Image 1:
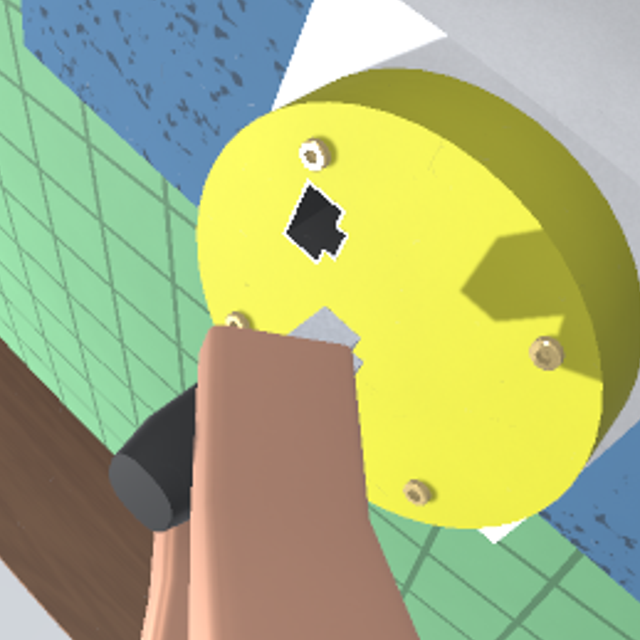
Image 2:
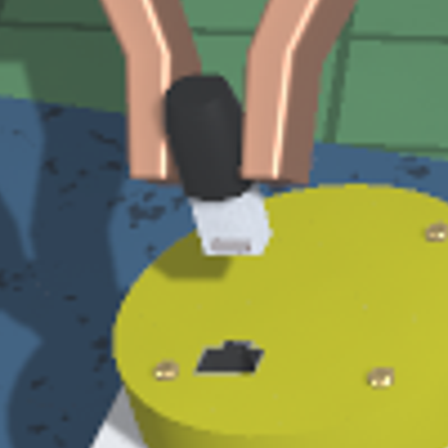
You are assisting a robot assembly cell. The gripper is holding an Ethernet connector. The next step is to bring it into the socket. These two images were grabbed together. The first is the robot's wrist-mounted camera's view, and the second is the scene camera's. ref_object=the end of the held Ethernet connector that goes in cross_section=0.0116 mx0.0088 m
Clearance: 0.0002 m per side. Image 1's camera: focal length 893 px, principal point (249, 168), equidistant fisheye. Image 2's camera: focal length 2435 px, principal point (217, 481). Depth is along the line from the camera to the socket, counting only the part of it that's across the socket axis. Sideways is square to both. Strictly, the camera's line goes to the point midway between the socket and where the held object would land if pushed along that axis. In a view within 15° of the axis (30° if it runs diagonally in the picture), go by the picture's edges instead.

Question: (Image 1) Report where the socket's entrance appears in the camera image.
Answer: (313, 223)

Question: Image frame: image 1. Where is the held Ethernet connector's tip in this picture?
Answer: (329, 344)

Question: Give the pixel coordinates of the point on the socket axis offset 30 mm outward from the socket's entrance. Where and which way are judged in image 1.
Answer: (174, 314)

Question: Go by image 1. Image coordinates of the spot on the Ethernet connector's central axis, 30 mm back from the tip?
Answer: (175, 466)

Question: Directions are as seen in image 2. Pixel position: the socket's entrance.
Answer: (229, 360)

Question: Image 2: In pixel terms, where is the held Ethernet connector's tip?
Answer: (238, 245)

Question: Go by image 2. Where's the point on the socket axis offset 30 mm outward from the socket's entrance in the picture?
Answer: (193, 237)

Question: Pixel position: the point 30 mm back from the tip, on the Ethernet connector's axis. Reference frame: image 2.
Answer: (203, 116)

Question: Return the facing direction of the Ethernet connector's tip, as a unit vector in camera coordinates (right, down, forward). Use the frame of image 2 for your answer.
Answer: [0.22, 0.73, 0.65]

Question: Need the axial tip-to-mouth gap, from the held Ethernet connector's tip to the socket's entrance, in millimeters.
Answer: 15.3 mm

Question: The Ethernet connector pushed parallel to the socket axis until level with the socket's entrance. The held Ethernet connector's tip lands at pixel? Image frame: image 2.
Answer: (255, 306)

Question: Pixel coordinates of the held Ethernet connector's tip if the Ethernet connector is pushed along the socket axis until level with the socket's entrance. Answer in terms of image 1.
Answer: (391, 293)

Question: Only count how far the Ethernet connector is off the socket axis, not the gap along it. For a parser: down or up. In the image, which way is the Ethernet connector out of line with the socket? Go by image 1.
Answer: down

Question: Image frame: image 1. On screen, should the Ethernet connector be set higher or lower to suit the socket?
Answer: higher

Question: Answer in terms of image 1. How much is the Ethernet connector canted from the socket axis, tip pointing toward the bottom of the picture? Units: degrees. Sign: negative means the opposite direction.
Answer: 0.0

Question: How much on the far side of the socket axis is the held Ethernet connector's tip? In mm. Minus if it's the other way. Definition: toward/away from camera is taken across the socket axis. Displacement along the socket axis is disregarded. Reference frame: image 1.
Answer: -4.6
